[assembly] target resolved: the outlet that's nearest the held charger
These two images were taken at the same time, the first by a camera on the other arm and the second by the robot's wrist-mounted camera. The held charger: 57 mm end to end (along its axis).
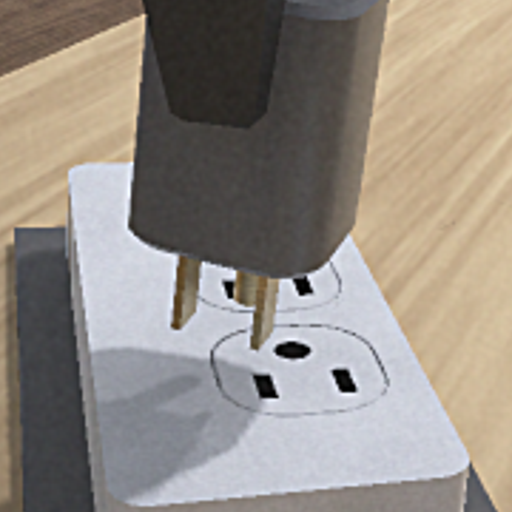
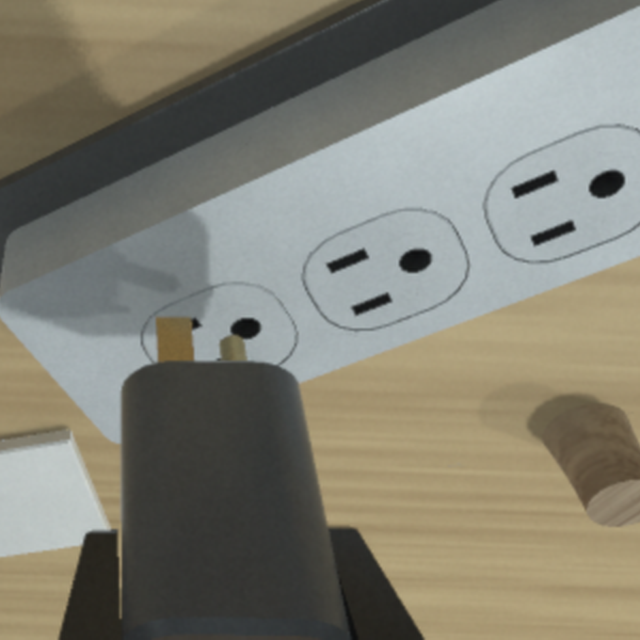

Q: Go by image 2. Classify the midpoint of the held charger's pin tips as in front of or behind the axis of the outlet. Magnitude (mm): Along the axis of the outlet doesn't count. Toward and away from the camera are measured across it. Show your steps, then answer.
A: Image 2: tip at [199, 341], outlet at [219, 339]
Image 1: tip at [234, 317], outlet at [299, 367]
Let g be the gap along the axis, d the offset away from image 2's camera, and s the offset to the right in image 2
s ≈ -3.7 mm
In image 2 it looks 0.0 mm out along the axis: 0.72 g + 0.69 d + 0.01 s = 0.0
In image 1 it looks -10.6 mm across the axis (right is positive): 0.99 d + 0.14 s = -10.6
Solving: g = 9.8 mm, d = -10.2 mm
=> 10.2 mm in front
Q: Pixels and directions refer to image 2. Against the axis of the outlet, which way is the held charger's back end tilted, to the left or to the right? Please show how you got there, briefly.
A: Tip at [199, 341]
50 mm back along its center line: [226, 624]
If it were straight, that would be at [235, 611]
The difference has a component of 11.1 px to the left
At about 7.31 px/mm, that's 11.1 / 7.31 = 1.5 mm
Its back end leans asin(1.5 / 50) = 2° that way, so its tip points to the right
=> Left
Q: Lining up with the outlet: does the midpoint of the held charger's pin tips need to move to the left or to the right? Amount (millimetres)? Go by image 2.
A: 3.7 mm right
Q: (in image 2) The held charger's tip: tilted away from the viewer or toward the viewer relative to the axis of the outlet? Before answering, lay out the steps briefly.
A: Tip at [199, 341]
50 mm back along its center line: [226, 624]
If it were straight, that would be at [235, 611]
The difference has a component of 13.5 px away from the viewer
At about 3.91 px/mm, that's 13.5 / 3.91 = 3.5 mm
Its back end leans asin(3.5 / 50) = 4° that way, so its tip points toward the viewer
=> Toward
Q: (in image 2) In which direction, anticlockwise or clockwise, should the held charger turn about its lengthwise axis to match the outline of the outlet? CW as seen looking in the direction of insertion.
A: Anticlockwise
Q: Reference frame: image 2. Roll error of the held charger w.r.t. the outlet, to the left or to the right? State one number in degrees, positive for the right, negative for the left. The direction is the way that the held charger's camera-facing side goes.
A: 29
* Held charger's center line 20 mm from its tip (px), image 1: [247, 203]
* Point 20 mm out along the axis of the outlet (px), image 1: [306, 255]
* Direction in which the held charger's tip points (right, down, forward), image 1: [-0.18, 0.92, 0.36]
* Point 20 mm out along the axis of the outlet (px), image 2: [232, 420]
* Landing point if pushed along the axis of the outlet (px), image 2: [194, 304]
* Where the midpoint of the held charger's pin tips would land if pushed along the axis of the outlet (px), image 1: [231, 371]
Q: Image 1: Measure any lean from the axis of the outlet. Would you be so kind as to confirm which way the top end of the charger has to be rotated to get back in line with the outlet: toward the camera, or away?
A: Away
